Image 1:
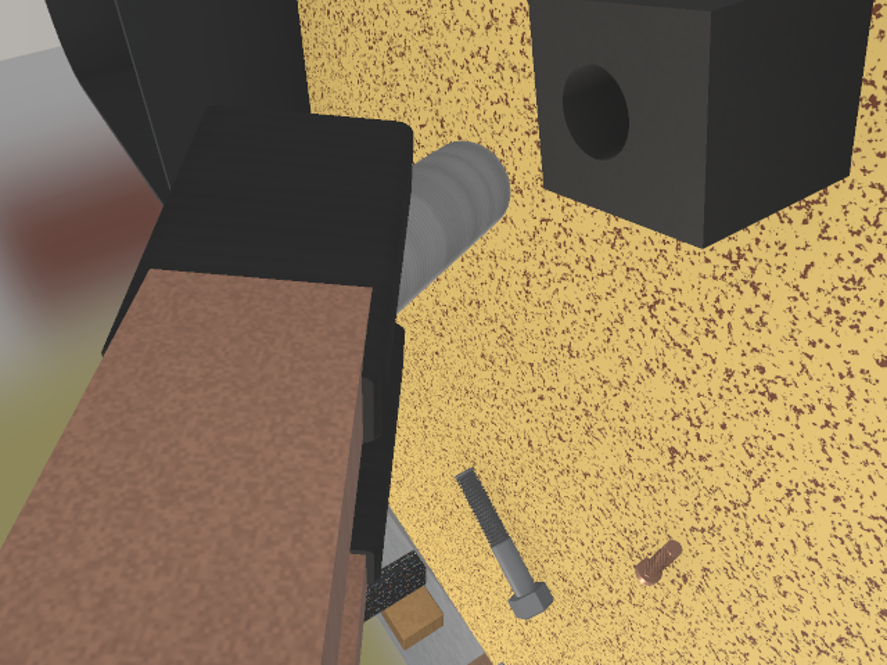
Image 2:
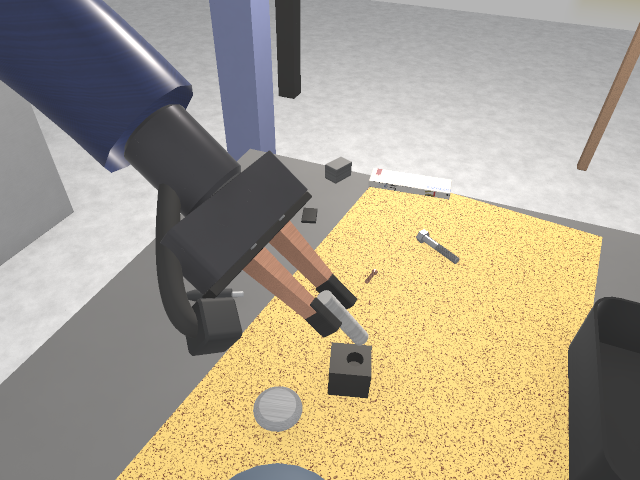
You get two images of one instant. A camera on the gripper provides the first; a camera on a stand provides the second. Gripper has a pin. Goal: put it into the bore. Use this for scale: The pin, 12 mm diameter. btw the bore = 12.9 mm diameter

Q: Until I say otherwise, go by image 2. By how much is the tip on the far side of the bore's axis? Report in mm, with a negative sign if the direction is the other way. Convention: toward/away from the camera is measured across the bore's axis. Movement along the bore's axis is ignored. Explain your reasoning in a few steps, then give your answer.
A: Image 2: tip at (361, 338), bore at (355, 359)
Image 1: tip at (467, 187), bore at (594, 113)
Let g be the gap along the axis, d the offset away from image 2's camera, and s the offset to the right in image 2
s ≈ 2.5 mm
In image 2 it looks 15.4 mm out along the axis: 0.59 g + 0.8 d = 15.4
In image 1 it looks 3.2 mm across the axis (down is positive): 0.89 d - 0.45 s = 3.2
Solving: g = 19.5 mm, d = 4.9 mm
So: 4.9
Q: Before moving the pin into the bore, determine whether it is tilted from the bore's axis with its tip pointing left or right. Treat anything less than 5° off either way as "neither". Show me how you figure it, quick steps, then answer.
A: Tip at (361, 338)
50 mm back along its center line: (326, 300)
If it were straight, that would be at (367, 290)
The difference has a component of 39.5 px left
At about 1.51 px/mm, that's 39.5 / 1.51 = 26.2 mm
Its back end leans asin(26.2 / 50) = 32° that way, so its tip points right
So: Right
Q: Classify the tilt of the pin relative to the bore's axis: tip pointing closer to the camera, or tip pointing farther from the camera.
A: Farther
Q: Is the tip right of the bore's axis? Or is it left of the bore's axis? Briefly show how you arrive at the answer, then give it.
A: Tip at (361, 338), bore at (355, 359)
Gap along the axis ≈ 19.5 mm
Pushed straight in, it lands at (359, 354)
Its miss has a component of 3.3 px right
Scale that way ≈ 1.33 px/mm
Offset = 3.3 / 1.33 = 2.5 mm
So: Right
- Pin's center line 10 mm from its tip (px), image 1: (433, 212)
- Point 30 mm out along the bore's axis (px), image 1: (402, 184)
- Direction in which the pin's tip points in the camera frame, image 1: [0.43, -0.45, 0.78]
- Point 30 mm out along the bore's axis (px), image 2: (358, 333)
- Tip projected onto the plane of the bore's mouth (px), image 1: (581, 142)
